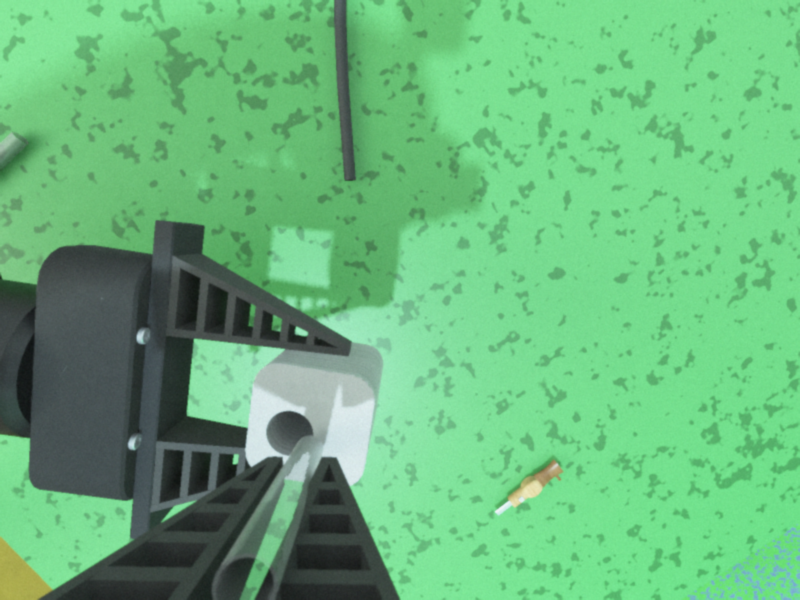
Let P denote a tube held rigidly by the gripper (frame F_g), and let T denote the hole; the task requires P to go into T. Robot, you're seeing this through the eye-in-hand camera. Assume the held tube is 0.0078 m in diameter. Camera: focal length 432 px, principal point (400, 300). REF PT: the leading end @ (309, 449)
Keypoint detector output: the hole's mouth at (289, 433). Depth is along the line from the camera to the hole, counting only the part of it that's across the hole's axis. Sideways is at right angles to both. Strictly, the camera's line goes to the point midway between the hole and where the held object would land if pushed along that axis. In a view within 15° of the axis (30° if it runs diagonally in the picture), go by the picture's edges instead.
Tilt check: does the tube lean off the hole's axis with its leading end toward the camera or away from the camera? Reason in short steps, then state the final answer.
If it were straight, the tube would be seen about 29° from end-on
It's seen about 14° from end-on
Its tail end leans 29 - 14 = 15° toward the camera, so its leading end points away from the camera
Final answer: Away
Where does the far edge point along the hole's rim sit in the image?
(278, 452)
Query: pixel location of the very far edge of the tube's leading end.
(302, 462)
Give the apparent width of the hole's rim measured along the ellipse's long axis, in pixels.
48 px
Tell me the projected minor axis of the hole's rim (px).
45 px
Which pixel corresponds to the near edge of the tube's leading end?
(316, 437)
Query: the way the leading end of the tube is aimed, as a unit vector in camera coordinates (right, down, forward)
[-0.10, 0.10, 0.99]
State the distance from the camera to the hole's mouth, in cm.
13.6 cm
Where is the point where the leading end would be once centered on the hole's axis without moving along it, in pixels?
(285, 439)
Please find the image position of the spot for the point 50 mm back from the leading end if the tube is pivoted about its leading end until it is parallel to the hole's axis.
(239, 590)
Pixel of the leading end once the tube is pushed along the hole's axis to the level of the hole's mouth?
(312, 443)
